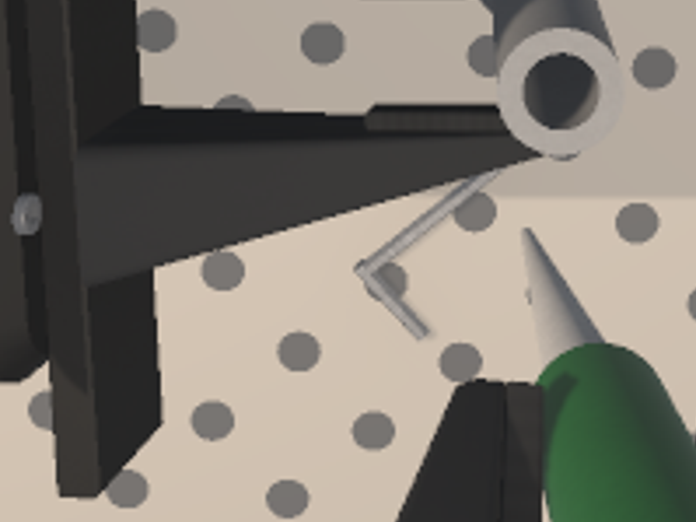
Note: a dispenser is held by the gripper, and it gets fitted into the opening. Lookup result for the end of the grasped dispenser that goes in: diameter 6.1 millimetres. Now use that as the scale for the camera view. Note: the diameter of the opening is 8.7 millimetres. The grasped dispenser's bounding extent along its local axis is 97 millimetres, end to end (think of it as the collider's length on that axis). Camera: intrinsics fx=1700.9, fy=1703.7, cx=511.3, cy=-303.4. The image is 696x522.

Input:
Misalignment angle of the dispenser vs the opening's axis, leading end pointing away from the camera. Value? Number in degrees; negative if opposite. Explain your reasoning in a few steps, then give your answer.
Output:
Leading end at [526, 233]
50 mm back along its center line: [588, 392]
If it were straight, that would be at [551, 494]
The difference has a component of 91.5 px toward the camera
At about 14.55 px/mm, that's 91.5 / 14.55 = 6.3 mm
Its tail end leans asin(6.3 / 50) = 7° that way, so its leading end points away from the camera
Final answer: +7

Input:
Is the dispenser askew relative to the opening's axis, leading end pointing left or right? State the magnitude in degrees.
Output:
left, 4°

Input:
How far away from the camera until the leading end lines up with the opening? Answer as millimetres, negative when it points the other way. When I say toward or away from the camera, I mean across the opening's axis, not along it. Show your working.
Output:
Leading end at [526, 233], opening at [561, 91]
Gap along the axis ≈ 26.3 mm
Pushed straight in, it lands at [518, 151]
Its miss has a component of 52.5 px away from the camera
Scale that way ≈ 8.83 px/mm
Offset = 52.5 / 8.83 = 5.9 mm
Final answer: -5.9
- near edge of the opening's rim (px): [555, 53]
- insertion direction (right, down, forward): [-0.02, -0.04, 1.00]
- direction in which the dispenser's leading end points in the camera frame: [-0.08, 0.10, 0.99]
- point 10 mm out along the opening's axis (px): [566, 117]
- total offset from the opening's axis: 8.2 mm
